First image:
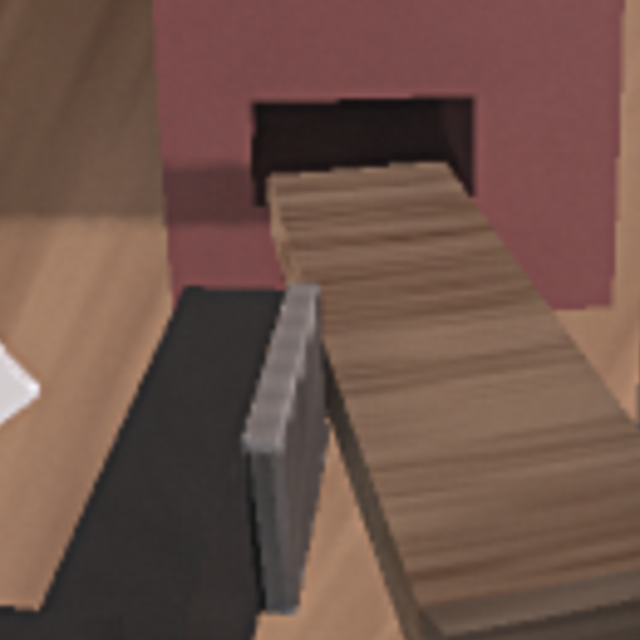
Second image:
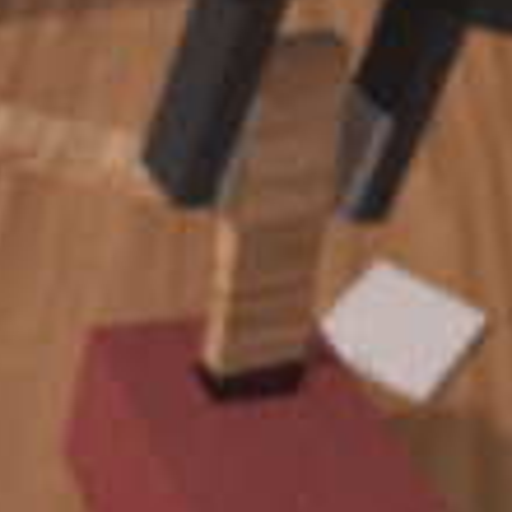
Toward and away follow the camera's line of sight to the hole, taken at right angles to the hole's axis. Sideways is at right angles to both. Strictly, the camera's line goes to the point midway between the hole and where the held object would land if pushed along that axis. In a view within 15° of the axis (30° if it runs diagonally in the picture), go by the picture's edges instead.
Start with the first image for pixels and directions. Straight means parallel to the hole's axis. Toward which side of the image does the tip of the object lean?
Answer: Left
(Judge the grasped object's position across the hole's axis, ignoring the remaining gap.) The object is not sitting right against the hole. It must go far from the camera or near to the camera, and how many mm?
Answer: Near to the camera, by 3.2 mm.
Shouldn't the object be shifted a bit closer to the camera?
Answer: Yes
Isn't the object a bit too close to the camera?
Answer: No
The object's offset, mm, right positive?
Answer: -1.4 mm
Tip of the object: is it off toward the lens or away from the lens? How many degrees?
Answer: Toward the lens, 2°
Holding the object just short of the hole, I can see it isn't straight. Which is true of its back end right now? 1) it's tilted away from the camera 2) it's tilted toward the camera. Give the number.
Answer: 1
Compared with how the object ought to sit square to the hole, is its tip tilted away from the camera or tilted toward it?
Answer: Toward it
